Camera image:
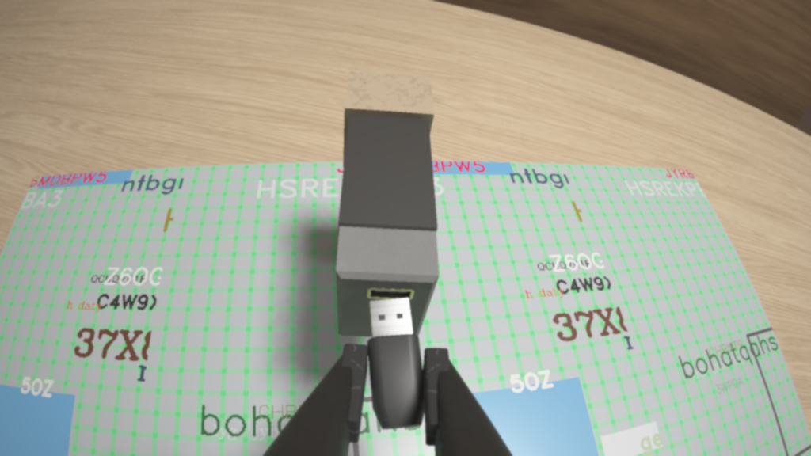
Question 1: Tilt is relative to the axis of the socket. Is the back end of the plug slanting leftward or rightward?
It slants rightward.

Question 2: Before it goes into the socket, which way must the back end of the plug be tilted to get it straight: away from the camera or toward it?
The back end must be tilted 7° toward the camera.

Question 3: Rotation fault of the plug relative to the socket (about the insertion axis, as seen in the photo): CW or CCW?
CCW

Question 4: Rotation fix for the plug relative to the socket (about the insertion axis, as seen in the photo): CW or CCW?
CW

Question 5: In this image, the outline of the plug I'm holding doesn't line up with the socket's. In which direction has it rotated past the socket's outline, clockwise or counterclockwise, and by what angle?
Counterclockwise, 4°.
